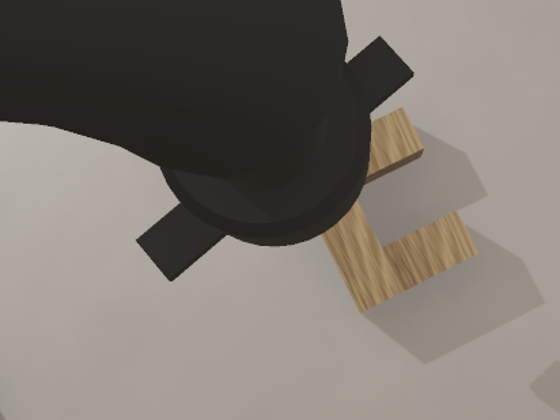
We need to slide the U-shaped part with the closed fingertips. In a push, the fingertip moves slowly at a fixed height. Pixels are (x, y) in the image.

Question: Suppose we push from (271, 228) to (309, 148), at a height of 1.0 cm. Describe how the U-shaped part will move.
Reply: It slides, and turns clockwise by about 20° (seen from above).
